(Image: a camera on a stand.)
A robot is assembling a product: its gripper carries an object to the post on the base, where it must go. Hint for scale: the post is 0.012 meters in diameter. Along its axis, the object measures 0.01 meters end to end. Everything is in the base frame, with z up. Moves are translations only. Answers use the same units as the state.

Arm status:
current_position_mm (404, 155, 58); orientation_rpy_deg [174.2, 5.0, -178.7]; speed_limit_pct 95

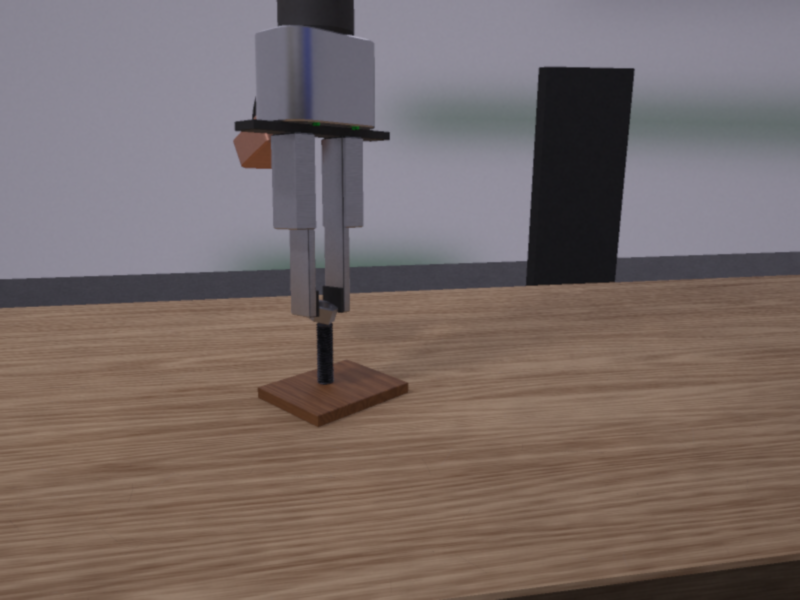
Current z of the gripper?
58 mm
